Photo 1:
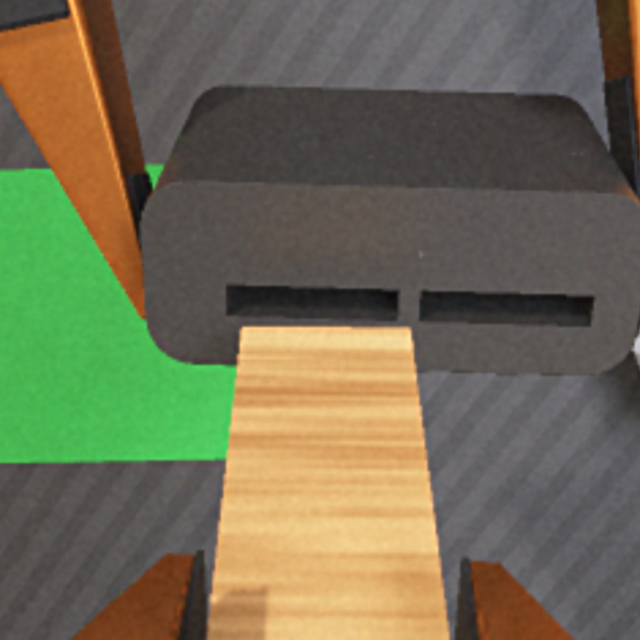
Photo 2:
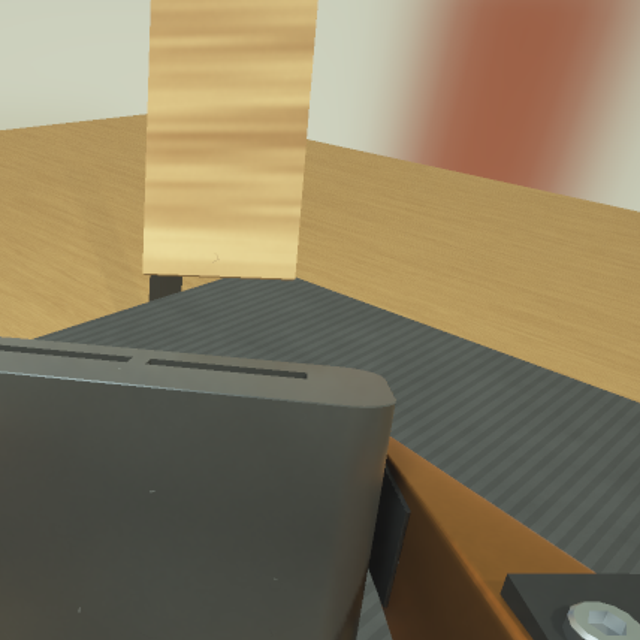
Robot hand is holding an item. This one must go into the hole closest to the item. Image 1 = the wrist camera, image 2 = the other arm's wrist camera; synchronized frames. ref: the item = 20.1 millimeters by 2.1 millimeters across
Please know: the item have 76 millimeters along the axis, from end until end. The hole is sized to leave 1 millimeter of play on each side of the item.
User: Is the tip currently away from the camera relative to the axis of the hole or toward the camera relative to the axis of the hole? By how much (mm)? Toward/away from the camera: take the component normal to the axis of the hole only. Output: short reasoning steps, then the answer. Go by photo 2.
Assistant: Photo 2: tip at (218, 277), hole at (226, 368)
Photo 1: tip at (326, 334), hole at (312, 303)
Let g be the gap along the axis, d the offset away from photo 2's camera, and s the offset to the right in photo 2
s ≈ -2.1 mm
In photo 2 it looks 11.9 mm out along the axis: 0.98 g + 0.2 d = 11.9
In photo 1 it looks 3.5 mm out along the axis: 0.35 g + 0.92 d + 0.17 s = 3.5
Solving: g = 12.2 mm, d = -0.5 mm
Answer: toward, 0.5 mm
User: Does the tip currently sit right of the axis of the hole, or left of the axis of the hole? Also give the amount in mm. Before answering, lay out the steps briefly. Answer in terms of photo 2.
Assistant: Tip at (218, 277), hole at (226, 368)
Gap along the axis ≈ 12.3 mm
Pushed straight in, it lands at (210, 368)
Its miss has a component of 15.3 px left
Scale that way ≈ 7.23 px/mm
Offset = 15.3 / 7.23 = 2.1 mm
Answer: left, 2.1 mm
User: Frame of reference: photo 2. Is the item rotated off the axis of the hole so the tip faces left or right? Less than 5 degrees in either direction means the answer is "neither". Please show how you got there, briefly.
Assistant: Tip at (218, 277)
30 mm back along its center line: (232, 26)
If it were straight, that would be at (238, 22)
The difference has a component of 6.3 px left
At about 8.28 px/mm, that's 6.3 / 8.28 = 0.8 mm
Its back end leans asin(0.8 / 30) = 2° that way, so its tip points right
Answer: neither
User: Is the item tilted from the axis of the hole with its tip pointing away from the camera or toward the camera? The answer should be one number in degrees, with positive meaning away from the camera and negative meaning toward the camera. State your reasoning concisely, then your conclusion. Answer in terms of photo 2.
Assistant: Tip at (218, 277)
30 mm back along its center line: (232, 26)
If it were straight, that would be at (238, 22)
The difference has a component of 3.7 px away from the camera
At about 2.1 px/mm, that's 3.7 / 2.1 = 1.8 mm
Its back end leans asin(1.8 / 30) = 3° that way, so its tip points toward the camera
Answer: -3
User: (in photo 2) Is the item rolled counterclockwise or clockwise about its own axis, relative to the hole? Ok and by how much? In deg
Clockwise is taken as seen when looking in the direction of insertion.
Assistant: 0 degrees
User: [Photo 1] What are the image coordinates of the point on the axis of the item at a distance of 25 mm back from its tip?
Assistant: (326, 436)
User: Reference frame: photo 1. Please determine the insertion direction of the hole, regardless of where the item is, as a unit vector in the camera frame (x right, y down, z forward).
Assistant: [0.03, -0.57, 0.82]
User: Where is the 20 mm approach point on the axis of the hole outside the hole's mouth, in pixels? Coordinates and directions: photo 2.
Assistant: (239, 217)
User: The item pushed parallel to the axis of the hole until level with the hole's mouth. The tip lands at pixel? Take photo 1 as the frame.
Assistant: (328, 298)
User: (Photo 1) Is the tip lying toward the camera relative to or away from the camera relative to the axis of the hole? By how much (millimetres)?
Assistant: toward, 0.8 mm
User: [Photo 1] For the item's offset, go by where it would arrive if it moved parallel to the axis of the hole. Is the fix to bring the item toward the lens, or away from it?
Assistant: Away from the lens, 0.8 mm.
